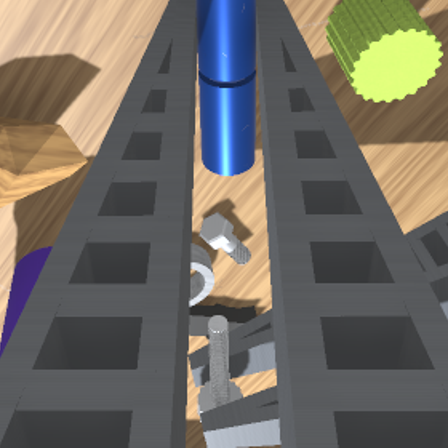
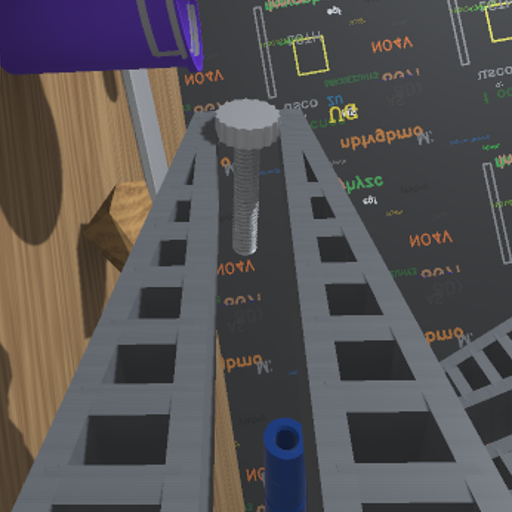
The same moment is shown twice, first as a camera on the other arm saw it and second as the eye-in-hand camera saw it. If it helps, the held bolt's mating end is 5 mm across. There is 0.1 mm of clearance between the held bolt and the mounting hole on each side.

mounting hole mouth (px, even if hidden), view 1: (228, 157)
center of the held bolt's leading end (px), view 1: (218, 322)
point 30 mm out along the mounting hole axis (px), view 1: (230, 267)
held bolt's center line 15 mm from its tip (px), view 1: (219, 366)
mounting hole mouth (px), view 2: (285, 437)
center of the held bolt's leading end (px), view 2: (244, 247)
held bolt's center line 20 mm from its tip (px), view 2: (246, 165)
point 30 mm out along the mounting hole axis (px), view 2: (285, 349)
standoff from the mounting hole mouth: 57.7 mm
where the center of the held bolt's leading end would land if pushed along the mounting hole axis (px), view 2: (251, 432)
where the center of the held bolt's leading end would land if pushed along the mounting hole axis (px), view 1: (212, 132)

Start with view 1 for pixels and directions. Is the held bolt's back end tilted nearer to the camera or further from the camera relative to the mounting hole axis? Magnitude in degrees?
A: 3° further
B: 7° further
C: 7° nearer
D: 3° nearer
D

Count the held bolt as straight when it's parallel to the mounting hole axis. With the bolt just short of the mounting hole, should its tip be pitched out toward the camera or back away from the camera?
Out toward the camera

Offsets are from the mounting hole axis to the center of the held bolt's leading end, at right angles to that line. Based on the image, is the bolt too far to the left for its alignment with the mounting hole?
Yes

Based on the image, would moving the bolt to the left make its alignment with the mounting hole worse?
Yes

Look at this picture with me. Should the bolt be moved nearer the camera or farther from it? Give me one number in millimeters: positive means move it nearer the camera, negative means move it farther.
+7.9 mm

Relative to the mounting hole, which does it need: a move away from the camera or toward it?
toward
